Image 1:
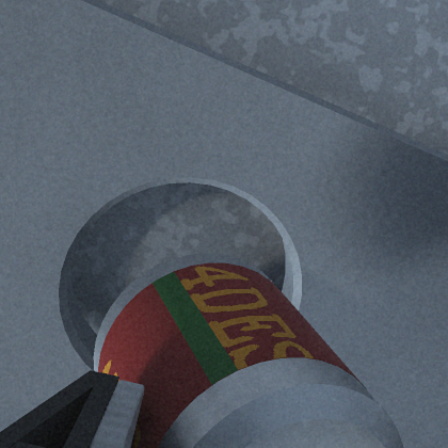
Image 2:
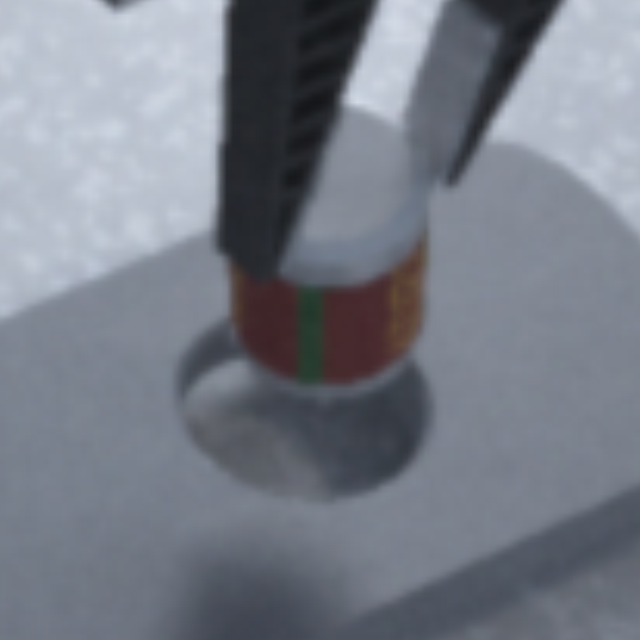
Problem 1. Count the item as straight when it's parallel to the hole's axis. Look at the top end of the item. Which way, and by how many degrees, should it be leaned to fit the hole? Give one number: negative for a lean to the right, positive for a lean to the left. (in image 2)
-6°

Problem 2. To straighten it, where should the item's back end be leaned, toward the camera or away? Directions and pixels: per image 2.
It should be leaned away from the camera.
